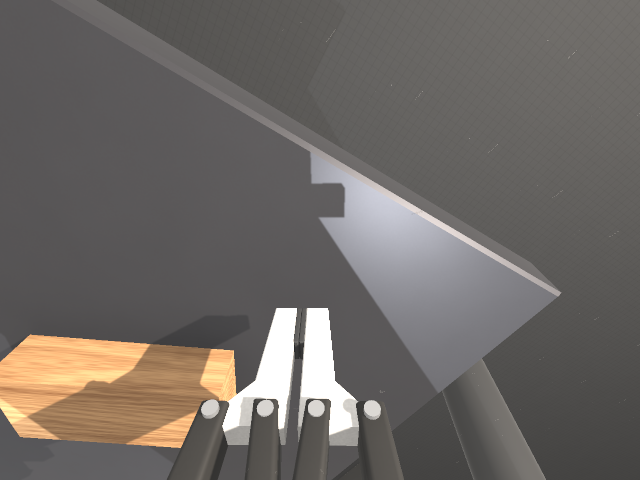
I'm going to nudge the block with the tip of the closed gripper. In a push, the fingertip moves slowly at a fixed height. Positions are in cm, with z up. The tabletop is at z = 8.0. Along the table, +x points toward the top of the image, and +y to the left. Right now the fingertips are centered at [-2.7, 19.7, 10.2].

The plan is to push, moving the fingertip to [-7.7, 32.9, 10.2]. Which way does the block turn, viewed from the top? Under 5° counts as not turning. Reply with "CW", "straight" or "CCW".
CCW
